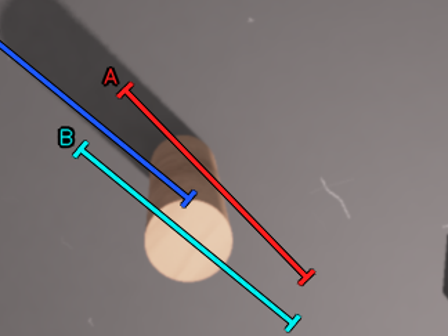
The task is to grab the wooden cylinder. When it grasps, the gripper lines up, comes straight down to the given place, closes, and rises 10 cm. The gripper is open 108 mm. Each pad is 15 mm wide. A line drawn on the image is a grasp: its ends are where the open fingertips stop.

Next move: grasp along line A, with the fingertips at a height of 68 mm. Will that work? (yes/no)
no
